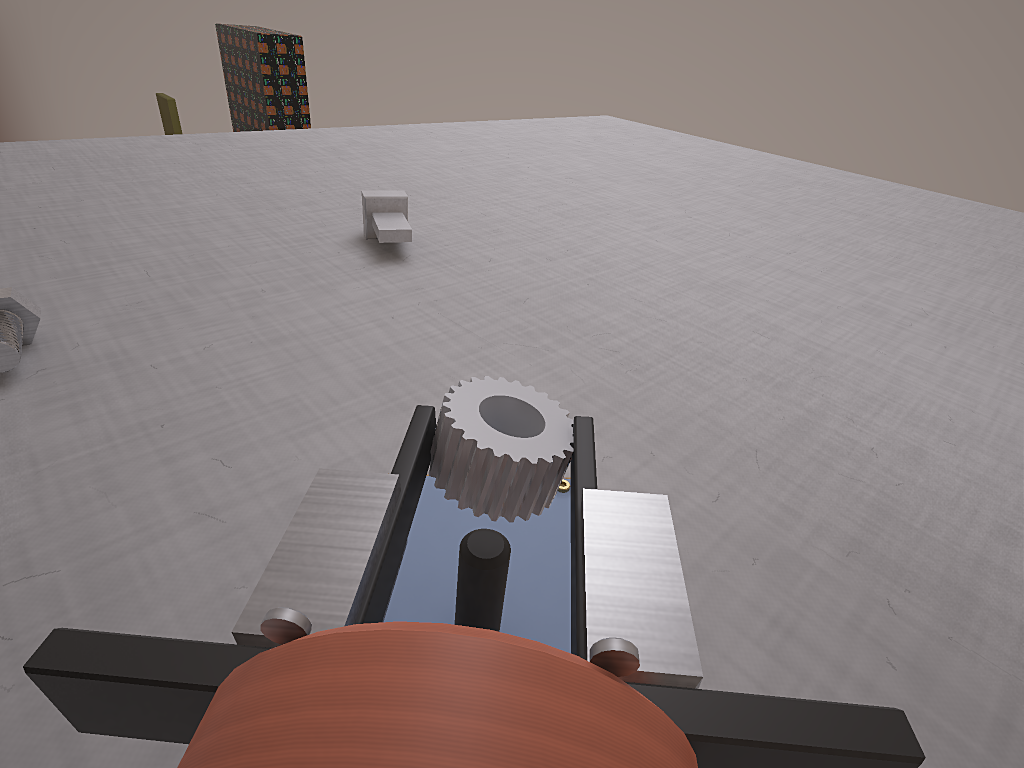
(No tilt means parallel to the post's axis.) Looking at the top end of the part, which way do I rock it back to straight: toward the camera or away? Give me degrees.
Toward the camera, 3°

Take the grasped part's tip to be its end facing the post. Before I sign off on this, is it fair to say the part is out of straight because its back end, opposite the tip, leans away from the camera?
Yes

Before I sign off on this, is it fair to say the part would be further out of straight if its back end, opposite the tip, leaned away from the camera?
Yes

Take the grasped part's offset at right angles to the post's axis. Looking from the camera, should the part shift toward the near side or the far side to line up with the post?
Far side

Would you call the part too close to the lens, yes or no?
Yes

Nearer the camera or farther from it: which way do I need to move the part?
Farther from it.

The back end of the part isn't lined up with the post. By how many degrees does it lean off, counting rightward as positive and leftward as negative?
+10°

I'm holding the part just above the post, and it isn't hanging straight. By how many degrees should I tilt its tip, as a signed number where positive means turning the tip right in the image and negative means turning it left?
10°

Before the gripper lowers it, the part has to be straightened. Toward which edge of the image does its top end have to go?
Left
